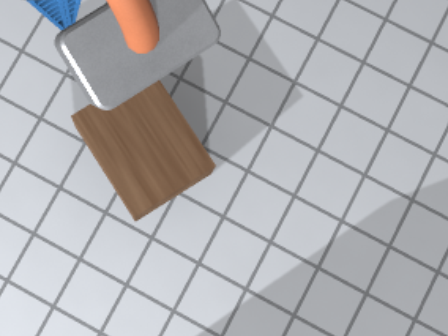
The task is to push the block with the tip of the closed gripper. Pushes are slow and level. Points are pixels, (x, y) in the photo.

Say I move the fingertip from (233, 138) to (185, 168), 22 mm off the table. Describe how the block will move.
It slides, and turns clockwise by about 20° (seen from above).
